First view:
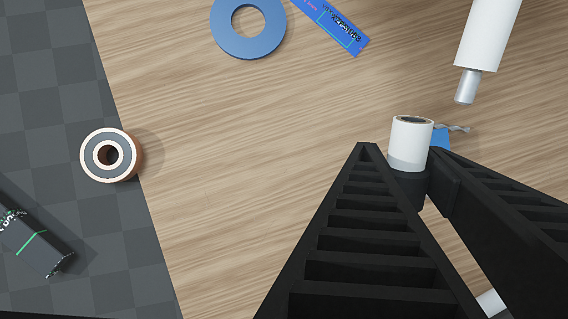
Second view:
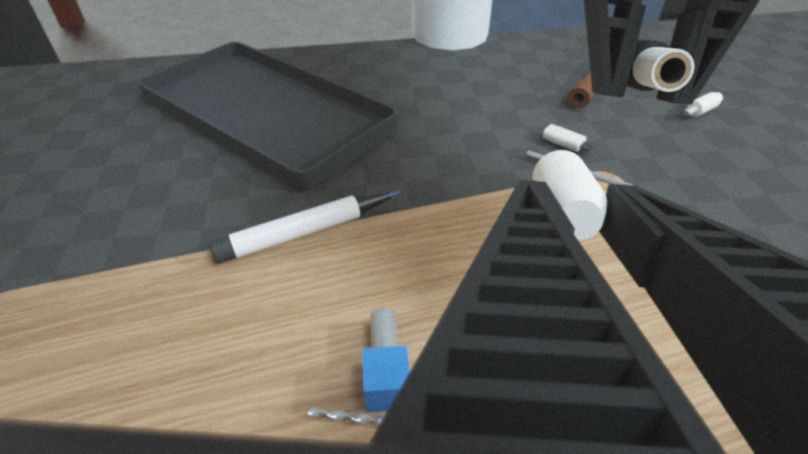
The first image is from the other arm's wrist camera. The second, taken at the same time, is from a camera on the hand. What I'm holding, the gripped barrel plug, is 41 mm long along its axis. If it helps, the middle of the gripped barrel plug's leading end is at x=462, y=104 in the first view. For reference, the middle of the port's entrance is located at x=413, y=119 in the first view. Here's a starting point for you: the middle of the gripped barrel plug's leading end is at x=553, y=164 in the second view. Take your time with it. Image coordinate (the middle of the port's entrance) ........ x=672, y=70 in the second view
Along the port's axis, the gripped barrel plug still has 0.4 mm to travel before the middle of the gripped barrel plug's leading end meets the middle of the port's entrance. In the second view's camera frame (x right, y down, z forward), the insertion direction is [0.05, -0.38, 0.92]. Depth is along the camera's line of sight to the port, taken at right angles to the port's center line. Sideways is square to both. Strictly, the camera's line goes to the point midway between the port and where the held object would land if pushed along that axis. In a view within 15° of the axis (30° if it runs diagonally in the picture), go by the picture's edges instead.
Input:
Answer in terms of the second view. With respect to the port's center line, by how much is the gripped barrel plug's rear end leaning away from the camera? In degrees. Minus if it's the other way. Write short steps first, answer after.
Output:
Tip at x=553, y=164
30 mm back along its center line: x=571, y=201
If it were straight, that would be at x=587, y=203
The difference has a component of 14.3 px towards the camera
At about 4.77 px/mm, that's 14.3 / 4.77 = 3.0 mm
Its rear end leans asin(3.0 / 30) = 6° that way, so its tip points away from the camera
Final answer: -6
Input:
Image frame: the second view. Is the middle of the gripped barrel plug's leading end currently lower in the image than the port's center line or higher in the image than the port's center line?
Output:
lower
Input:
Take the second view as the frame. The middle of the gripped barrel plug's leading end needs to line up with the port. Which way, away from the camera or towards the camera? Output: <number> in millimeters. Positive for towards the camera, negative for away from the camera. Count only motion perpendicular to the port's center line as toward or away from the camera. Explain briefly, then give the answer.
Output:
The second view: tip at x=553, y=164, port at x=672, y=70
The first view: tip at x=462, y=104, port at x=413, y=119
Let g be the gap along the axis, d the offset away from the second view's camera, and s the offset downward in the second view
s ≈ 31.7 mm
In the second view it looks -19.0 mm out along the axis: 0.42 g + 0.87 d - 0.25 s = -19.0
In the first view it looks 6.7 mm out along the axis: 0.98 g + 0.2 s = 6.7
Solving: g = 0.4 mm, d = -12.9 mm
Final answer: -12.9
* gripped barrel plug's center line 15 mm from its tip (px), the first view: x=478, y=54
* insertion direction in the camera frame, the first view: [-0.05, 0.94, 0.34]
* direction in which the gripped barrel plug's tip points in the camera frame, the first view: [-0.16, 0.93, 0.34]
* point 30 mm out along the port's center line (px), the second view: x=747, y=84
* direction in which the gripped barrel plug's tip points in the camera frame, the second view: [0.16, -0.37, 0.92]
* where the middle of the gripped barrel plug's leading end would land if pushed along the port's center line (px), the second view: x=553, y=163
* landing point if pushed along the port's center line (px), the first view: x=461, y=105
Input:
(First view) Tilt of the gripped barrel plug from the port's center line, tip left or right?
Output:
left
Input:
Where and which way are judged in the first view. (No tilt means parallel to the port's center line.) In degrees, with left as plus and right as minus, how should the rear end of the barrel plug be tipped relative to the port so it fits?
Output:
+6°
